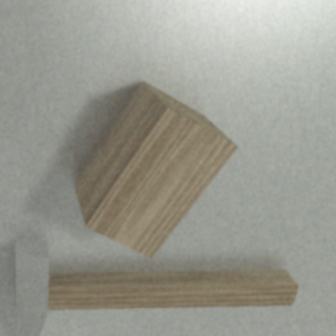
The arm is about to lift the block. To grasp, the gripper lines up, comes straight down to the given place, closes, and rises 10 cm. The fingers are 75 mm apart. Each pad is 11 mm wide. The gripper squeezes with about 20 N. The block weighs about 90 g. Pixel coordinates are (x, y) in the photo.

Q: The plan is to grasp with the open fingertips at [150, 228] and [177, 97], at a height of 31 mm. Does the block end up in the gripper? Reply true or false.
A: false
